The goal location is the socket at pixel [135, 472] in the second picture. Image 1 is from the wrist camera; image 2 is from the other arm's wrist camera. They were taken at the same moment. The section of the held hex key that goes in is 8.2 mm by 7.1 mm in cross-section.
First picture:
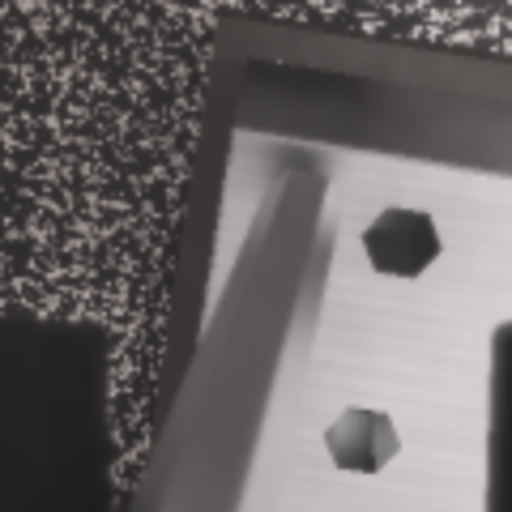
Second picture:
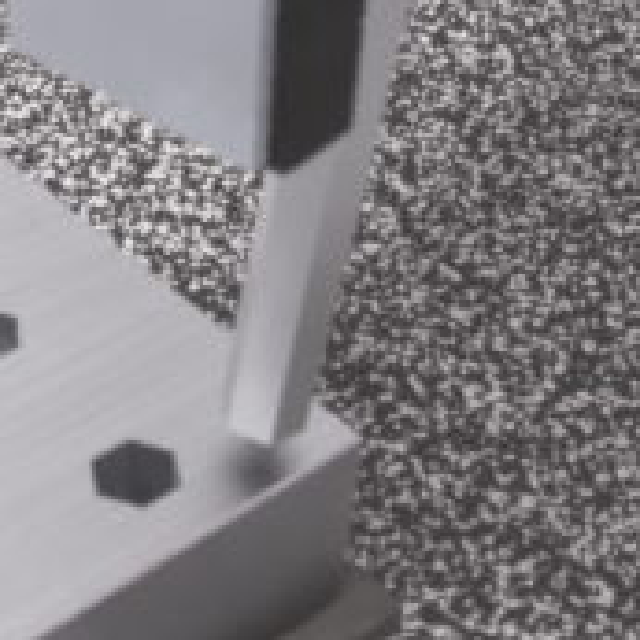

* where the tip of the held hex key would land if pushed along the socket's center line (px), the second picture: (259, 443)
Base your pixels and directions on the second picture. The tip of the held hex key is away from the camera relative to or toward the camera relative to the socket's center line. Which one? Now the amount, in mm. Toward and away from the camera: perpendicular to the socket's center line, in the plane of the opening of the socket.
4 mm away
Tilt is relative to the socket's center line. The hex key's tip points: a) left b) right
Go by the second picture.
a
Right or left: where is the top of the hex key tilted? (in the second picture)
right
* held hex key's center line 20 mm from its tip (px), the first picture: (269, 305)
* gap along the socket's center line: 3 mm
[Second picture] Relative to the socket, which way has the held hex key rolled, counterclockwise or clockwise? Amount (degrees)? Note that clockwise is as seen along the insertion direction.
4° clockwise
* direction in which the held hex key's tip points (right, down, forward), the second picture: [-0.17, 0.71, 0.69]
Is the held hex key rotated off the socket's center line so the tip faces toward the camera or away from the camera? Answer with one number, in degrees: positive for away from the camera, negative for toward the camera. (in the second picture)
-4
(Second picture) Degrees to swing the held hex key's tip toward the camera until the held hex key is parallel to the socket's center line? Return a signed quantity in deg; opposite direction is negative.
-4
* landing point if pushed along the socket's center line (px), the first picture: (303, 189)
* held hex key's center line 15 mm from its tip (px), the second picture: (292, 280)
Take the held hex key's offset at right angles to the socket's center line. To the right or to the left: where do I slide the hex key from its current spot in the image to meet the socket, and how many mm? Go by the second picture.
To the left, 11 mm
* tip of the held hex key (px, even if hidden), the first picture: (303, 203)
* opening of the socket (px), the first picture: (401, 242)
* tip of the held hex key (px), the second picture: (261, 419)
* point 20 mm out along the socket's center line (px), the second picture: (135, 295)
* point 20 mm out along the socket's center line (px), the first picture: (422, 360)
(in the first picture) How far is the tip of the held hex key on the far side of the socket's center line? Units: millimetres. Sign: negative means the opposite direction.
-7
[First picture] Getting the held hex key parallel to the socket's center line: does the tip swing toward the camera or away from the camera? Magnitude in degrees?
3° toward
